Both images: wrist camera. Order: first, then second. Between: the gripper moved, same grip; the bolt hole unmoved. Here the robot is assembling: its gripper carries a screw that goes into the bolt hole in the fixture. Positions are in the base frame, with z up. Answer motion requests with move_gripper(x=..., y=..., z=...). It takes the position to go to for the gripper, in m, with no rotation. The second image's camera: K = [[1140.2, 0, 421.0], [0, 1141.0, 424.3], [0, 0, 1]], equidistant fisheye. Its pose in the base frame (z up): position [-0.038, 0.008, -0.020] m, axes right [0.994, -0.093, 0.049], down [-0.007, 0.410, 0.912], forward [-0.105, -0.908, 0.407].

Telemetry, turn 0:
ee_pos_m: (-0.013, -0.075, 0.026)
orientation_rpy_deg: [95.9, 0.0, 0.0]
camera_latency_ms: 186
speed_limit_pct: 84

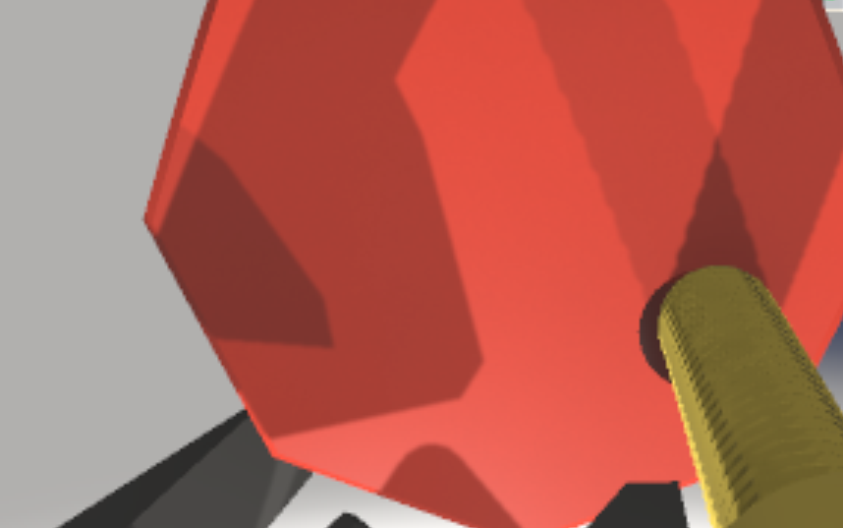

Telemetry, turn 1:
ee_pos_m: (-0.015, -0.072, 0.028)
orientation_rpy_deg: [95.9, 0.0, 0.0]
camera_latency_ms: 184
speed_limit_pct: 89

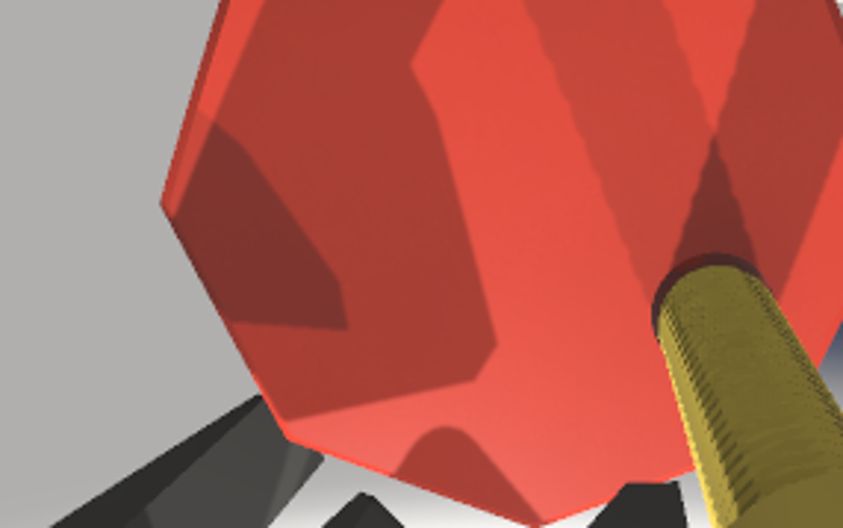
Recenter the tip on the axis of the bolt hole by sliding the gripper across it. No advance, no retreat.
move_gripper(x=-0.015, y=-0.072, z=0.028)
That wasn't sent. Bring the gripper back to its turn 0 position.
move_gripper(x=-0.013, y=-0.075, z=0.026)
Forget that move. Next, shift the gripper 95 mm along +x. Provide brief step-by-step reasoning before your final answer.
Now at (-0.015, -0.072, 0.028)
Move by (0.095, 0.000, 0.000)
x: -0.015 + 0.095 = 0.080
y: -0.072 + 0.000 = -0.072
z: 0.028 + 0.000 = 0.028
Answer: move_gripper(x=0.080, y=-0.072, z=0.028)
